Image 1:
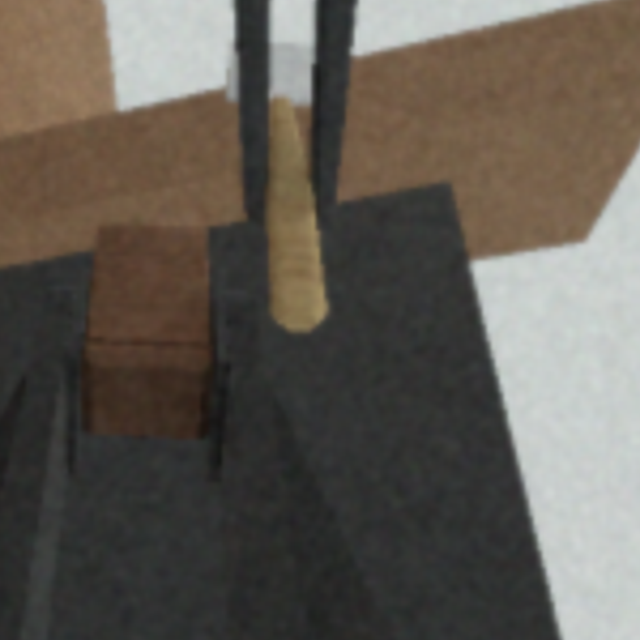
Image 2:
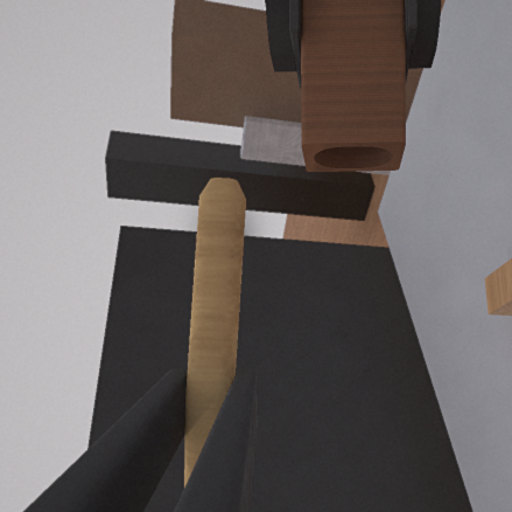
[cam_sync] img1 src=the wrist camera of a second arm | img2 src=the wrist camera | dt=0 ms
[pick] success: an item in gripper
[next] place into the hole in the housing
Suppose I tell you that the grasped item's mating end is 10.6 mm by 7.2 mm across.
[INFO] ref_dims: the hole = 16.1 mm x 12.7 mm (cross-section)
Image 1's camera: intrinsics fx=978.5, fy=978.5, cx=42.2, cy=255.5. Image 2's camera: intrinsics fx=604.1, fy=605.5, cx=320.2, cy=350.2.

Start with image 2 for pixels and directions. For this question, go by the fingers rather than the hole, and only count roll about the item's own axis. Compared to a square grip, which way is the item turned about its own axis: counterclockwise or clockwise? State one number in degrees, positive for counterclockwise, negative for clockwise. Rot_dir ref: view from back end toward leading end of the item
3

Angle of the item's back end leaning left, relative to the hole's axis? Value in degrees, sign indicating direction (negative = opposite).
3

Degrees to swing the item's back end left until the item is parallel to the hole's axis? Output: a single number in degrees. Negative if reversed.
-3

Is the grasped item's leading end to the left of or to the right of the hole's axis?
left

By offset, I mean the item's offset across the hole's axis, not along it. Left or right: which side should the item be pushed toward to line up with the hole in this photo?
right

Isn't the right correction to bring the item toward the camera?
Yes

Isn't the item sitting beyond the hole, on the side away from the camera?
Yes

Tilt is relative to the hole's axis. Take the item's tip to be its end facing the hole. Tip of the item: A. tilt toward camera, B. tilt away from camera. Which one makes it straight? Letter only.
A
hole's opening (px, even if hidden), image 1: [150, 263]
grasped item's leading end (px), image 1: [299, 322]
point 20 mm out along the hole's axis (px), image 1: [152, 212]
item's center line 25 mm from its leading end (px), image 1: [293, 251]
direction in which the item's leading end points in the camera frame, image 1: [-0.16, 0.56, -0.82]
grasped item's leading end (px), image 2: [224, 181]
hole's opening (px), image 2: [353, 158]
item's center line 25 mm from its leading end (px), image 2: [216, 290]
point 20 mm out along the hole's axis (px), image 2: [353, 255]
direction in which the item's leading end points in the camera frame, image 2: [0.05, -1.00, 0.07]
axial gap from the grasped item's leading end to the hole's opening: 0.0005 m
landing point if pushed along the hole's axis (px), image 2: [224, 179]
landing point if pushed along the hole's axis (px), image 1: [299, 323]

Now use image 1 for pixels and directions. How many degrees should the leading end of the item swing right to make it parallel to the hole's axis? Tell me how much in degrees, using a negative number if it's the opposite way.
3

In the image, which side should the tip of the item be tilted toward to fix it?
Right
